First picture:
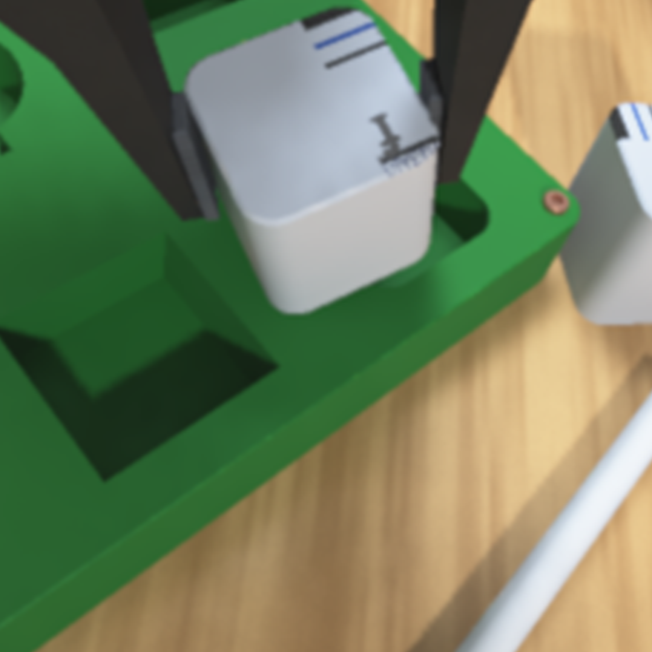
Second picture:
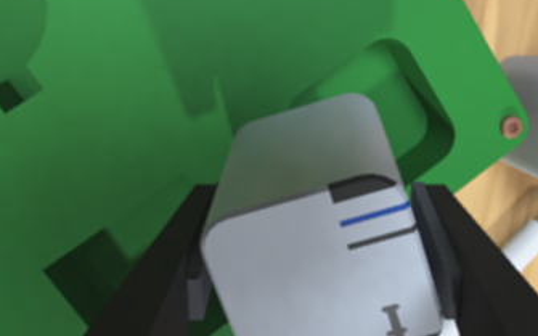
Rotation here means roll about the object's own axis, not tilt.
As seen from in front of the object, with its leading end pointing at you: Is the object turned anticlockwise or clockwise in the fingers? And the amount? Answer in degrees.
Clockwise, 17 deg
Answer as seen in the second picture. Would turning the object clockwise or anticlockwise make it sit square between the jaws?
Clockwise
